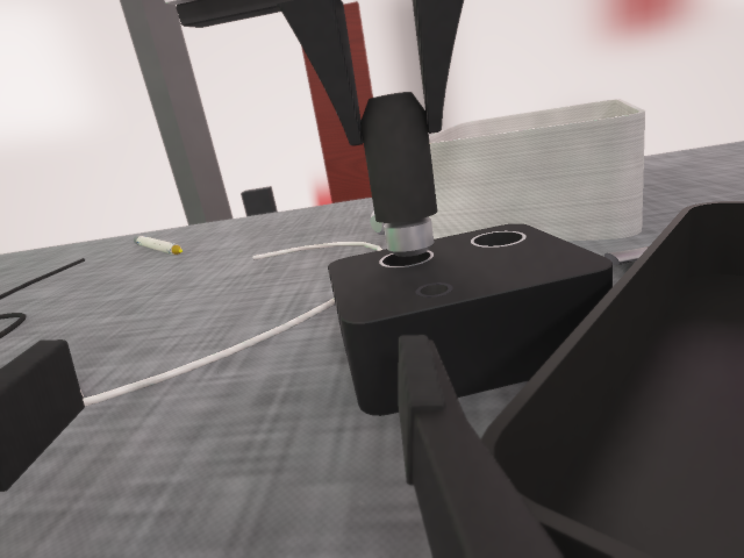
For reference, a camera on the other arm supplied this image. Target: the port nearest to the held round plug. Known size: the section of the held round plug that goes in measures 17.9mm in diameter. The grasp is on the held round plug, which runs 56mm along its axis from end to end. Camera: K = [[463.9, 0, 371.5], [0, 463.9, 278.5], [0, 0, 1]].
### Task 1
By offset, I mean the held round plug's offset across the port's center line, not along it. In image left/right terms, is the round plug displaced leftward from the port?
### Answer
No
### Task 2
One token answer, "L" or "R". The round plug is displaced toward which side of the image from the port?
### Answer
R
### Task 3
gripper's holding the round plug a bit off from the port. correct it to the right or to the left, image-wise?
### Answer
to the left
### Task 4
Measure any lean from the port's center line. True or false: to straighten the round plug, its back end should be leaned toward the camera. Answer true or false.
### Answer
true
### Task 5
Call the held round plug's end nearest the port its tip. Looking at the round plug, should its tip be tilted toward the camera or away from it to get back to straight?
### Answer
away
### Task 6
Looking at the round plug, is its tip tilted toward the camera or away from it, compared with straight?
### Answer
toward
